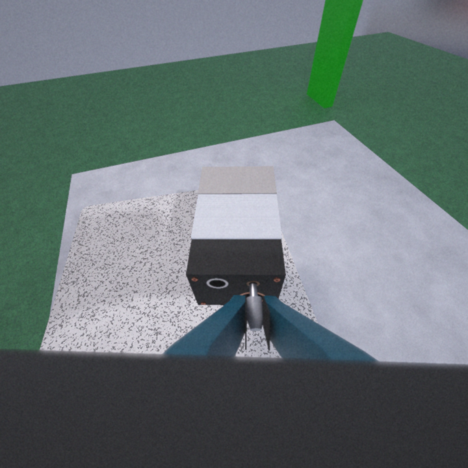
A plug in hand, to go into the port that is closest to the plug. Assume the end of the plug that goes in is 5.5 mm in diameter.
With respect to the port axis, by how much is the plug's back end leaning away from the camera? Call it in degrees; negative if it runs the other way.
2.0
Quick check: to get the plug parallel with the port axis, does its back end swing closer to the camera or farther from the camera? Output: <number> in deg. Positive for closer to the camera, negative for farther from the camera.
2.0
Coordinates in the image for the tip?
[253, 284]
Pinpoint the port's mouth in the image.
[253, 283]
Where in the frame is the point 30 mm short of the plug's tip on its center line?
[255, 327]
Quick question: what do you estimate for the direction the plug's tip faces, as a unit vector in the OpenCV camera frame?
[-0.01, -0.81, 0.59]
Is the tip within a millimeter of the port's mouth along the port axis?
yes
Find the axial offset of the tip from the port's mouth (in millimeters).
0.2 mm
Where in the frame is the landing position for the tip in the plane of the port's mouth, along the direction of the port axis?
[253, 283]
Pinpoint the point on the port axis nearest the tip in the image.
[253, 284]
